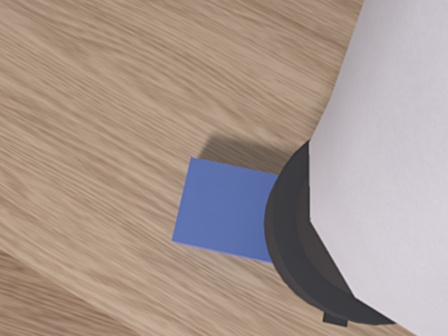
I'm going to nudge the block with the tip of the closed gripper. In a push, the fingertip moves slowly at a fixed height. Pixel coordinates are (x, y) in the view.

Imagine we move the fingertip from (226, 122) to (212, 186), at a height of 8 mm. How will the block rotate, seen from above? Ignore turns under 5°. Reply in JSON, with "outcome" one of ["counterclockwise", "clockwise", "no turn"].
{"outcome": "counterclockwise"}
